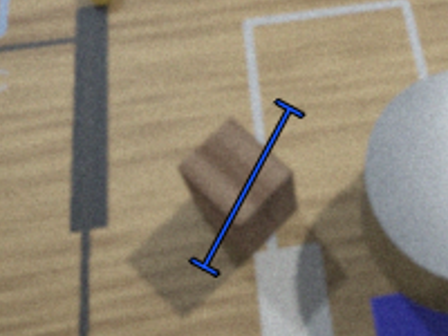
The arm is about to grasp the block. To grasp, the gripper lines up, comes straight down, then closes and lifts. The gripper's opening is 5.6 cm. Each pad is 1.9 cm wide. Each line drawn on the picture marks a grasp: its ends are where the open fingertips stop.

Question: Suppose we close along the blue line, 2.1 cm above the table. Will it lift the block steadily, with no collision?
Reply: Yes.
